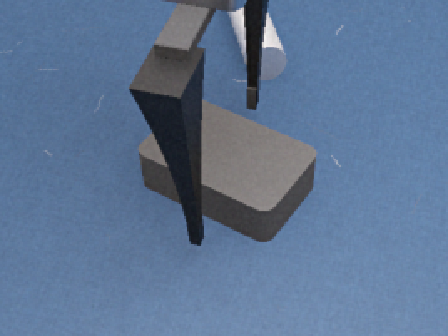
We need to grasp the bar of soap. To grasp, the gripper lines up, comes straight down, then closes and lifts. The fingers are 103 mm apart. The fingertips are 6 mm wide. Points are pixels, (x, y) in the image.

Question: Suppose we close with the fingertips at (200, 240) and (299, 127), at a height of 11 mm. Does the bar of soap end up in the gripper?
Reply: Yes
